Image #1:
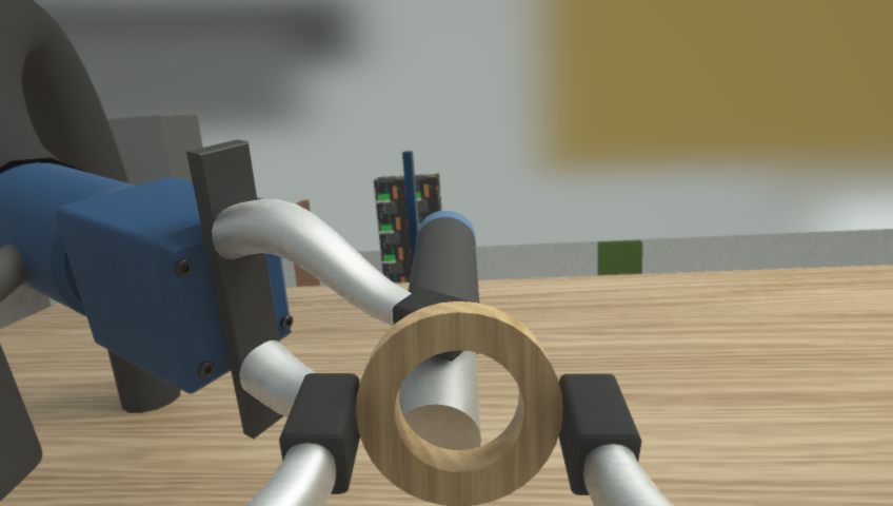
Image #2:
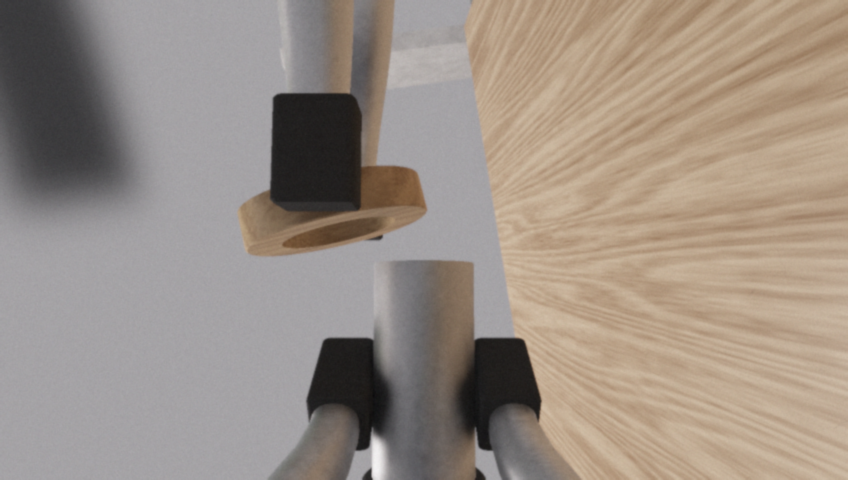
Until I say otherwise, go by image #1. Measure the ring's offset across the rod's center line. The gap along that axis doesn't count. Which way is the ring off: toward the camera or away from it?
Toward the camera, 16.9 mm.
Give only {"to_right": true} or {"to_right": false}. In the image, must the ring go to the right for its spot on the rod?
{"to_right": false}
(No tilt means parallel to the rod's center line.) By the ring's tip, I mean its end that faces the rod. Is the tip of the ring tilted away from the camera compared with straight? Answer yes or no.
yes
